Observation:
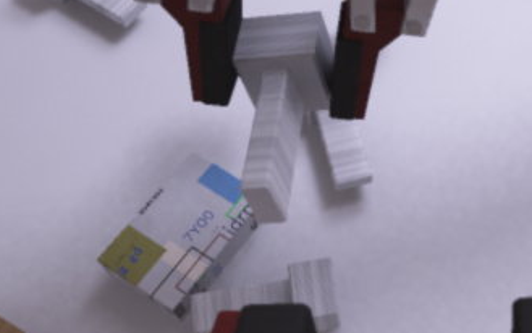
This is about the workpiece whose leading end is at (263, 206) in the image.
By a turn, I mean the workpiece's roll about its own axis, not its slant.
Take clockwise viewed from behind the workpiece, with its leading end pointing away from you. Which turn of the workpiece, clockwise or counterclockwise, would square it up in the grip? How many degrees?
16.5° counterclockwise
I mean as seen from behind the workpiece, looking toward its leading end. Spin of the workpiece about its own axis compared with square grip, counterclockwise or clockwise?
clockwise
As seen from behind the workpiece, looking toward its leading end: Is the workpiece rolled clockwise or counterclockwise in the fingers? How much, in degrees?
16.5° clockwise
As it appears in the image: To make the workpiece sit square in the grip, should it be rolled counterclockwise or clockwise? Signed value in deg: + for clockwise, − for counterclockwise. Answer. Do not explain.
16.5
